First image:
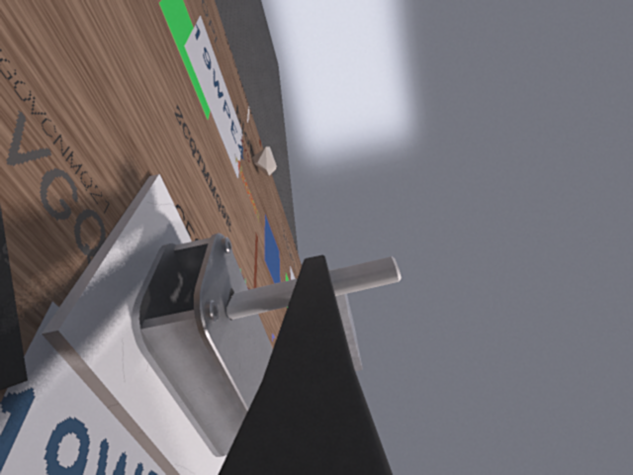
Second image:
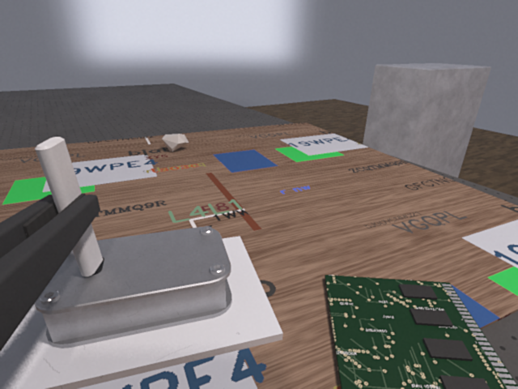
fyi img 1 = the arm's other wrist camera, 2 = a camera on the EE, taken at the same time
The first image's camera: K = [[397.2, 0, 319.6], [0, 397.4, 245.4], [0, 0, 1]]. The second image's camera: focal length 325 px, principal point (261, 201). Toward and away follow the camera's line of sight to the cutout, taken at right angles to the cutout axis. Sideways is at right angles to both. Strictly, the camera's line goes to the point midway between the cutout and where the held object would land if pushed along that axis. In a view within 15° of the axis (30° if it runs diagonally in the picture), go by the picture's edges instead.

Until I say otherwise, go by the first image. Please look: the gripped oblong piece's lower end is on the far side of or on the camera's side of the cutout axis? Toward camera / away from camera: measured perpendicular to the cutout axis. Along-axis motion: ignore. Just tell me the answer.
camera's side
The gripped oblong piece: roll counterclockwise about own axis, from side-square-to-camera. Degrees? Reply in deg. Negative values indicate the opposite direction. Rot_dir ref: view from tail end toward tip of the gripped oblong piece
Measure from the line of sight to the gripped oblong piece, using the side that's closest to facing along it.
24
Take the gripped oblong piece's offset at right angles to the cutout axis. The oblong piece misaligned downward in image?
Yes
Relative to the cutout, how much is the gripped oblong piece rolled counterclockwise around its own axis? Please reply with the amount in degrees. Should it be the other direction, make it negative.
-16
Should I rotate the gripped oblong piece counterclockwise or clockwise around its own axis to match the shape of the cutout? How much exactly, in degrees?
counterclockwise, 16°
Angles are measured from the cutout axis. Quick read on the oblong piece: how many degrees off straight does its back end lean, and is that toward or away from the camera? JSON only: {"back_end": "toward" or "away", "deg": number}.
{"back_end": "toward", "deg": 3}
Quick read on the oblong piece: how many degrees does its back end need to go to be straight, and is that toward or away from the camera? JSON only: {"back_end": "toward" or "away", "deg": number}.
{"back_end": "away", "deg": 3}
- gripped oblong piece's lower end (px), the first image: (231, 306)
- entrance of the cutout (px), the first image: (231, 303)
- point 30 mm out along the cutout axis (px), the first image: (335, 282)
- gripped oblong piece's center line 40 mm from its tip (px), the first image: (372, 273)
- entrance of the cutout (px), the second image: (95, 265)
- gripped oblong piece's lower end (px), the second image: (92, 268)
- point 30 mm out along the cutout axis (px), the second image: (76, 190)
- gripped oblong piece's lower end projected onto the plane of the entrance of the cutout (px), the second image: (93, 268)
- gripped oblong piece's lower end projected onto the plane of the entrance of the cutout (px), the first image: (230, 306)
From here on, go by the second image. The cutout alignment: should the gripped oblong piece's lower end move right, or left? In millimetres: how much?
right, 1.1 mm
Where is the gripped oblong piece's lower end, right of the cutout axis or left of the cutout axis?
left
